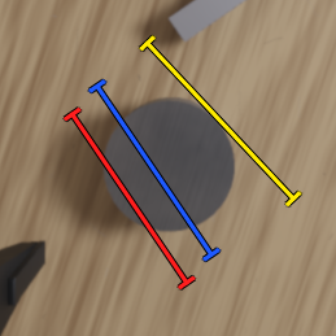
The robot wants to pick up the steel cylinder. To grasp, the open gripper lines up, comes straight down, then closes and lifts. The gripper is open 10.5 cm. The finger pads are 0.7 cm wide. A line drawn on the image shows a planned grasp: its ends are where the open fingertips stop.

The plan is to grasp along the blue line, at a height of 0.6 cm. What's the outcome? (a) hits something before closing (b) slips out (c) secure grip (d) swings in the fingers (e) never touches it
c
